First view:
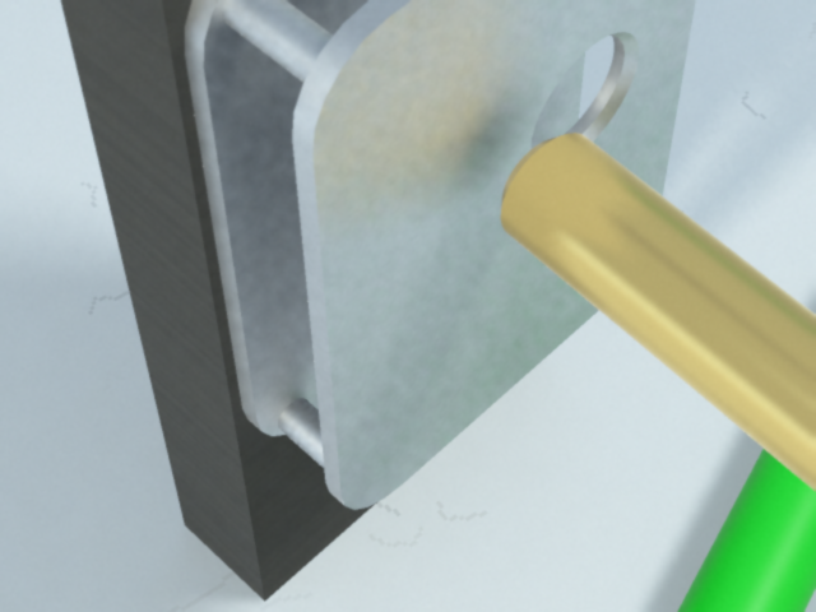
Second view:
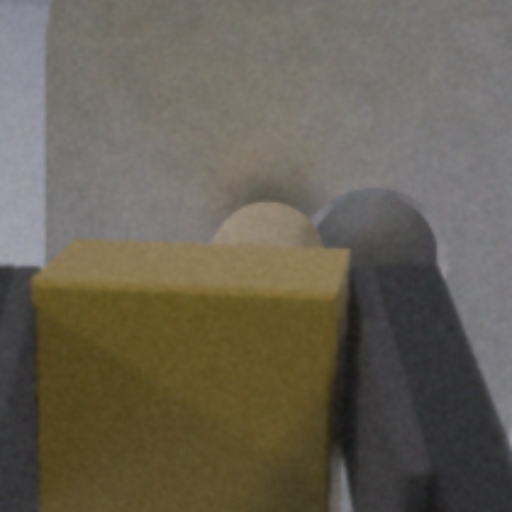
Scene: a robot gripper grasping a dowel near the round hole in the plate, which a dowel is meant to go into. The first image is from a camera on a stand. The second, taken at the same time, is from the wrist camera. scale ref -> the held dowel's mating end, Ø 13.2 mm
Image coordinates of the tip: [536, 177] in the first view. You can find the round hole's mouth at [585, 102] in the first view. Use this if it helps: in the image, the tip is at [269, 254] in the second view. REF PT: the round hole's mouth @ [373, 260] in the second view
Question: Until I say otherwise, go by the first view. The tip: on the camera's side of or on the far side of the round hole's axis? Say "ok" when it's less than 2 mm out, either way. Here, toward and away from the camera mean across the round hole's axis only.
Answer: camera's side
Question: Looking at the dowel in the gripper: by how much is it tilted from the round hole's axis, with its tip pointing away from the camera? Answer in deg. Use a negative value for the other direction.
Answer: 6
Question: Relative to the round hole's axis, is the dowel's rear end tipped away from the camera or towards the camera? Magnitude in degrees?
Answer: towards, 6°
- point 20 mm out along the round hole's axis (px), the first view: [726, 202]
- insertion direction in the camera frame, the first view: [-0.71, -0.58, 0.41]
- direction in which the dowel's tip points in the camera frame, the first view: [-0.64, -0.58, 0.50]
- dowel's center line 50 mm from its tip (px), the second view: [212, 370]
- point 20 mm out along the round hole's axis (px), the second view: [380, 312]
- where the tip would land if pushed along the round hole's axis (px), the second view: [270, 245]
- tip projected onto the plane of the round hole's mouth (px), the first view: [509, 157]
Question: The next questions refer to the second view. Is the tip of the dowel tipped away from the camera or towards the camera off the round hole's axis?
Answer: away
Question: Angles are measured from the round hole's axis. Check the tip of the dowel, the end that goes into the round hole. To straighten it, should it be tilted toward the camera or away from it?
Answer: Toward the camera
